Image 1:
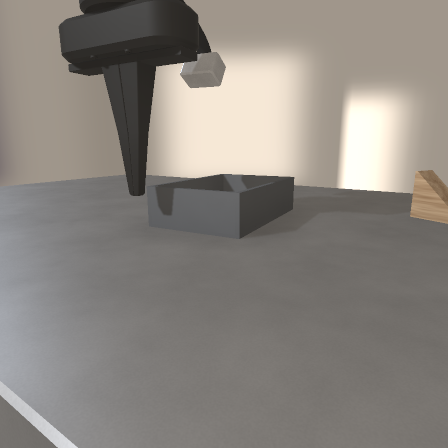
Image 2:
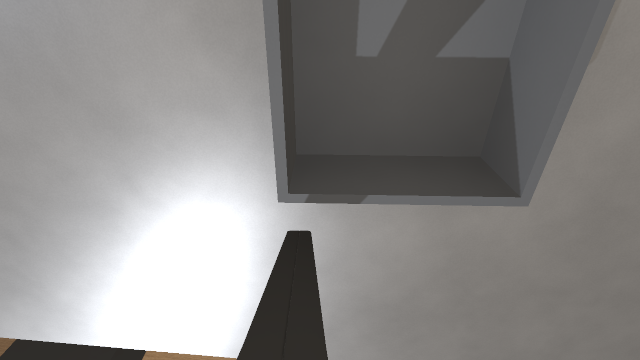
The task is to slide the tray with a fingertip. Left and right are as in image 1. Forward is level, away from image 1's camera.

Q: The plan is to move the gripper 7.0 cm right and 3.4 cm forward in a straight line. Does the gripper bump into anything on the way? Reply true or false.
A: true
